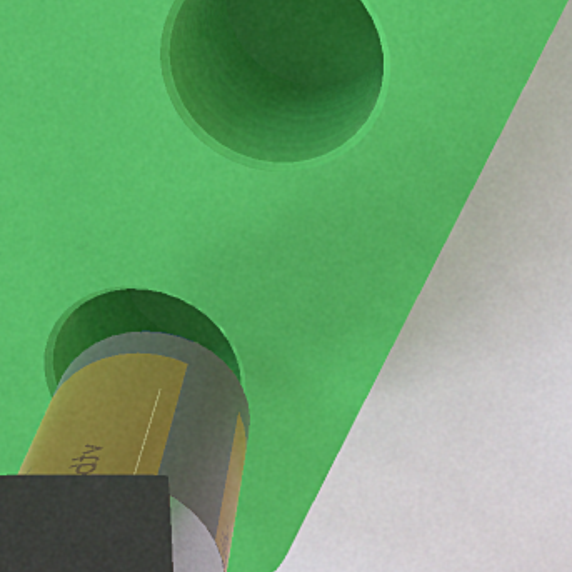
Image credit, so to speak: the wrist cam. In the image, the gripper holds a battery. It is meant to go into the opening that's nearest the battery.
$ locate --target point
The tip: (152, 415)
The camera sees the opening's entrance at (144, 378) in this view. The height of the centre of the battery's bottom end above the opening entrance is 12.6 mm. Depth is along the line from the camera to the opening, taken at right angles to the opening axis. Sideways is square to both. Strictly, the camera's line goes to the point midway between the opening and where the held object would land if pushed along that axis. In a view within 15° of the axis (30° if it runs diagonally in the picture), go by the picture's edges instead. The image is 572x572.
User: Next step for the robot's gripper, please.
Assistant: Tilt the battery's rear end 6° left and 4° away from the camera, pivoting on its tip. Move the battery 3.4 mm left and 4.9 mm away from the camera. Then slide it straight in.
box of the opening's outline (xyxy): [50, 292, 239, 458]
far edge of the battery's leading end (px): (115, 489)
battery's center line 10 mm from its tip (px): (138, 462)
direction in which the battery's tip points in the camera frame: [0.00, -0.32, 0.95]
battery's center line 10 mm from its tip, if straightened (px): (129, 463)
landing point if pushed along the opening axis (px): (178, 363)
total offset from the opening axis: 5.9 mm
